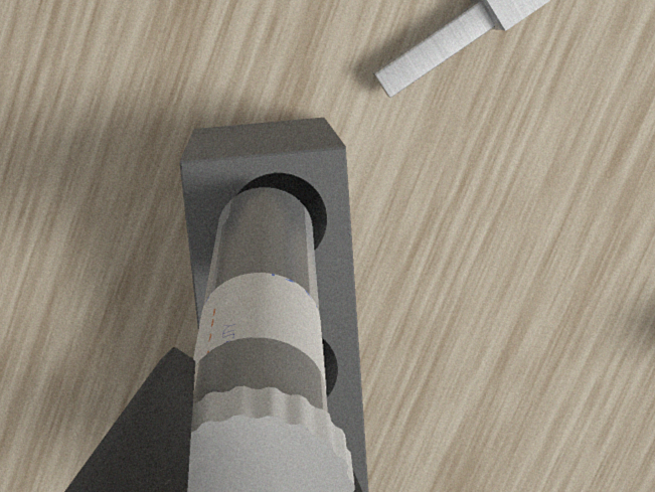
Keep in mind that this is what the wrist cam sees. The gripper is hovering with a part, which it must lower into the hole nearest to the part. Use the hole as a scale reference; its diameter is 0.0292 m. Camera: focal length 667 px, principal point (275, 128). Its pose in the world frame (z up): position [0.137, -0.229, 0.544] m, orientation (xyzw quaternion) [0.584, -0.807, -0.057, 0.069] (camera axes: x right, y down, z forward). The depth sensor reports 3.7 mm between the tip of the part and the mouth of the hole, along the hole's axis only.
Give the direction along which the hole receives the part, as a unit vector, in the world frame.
[0.00, 0.00, -1.00]
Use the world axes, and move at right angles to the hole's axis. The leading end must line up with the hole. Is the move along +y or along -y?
-y
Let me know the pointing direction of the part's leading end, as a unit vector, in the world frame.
[0.17, -0.11, -0.98]
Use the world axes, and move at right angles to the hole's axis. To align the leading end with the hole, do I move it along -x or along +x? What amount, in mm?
-x, 0.2 mm
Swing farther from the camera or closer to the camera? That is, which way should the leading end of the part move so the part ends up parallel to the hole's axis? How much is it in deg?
farther, 11°
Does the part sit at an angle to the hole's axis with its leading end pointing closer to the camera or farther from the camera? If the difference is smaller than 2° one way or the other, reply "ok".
closer
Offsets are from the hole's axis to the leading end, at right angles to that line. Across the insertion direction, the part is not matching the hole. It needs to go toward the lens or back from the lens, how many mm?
Toward the lens, 0.6 mm.
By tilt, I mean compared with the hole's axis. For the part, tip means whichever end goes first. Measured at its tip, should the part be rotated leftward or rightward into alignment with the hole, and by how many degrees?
Leftward, 4°
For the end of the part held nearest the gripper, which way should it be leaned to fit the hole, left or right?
right
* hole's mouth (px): (278, 220)
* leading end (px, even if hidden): (265, 228)
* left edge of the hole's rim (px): (229, 226)
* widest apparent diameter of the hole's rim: 98 px
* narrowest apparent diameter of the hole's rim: 94 px
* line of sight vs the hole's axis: 18°
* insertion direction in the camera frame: [-0.04, -0.17, 0.98]
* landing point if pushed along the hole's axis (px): (264, 224)
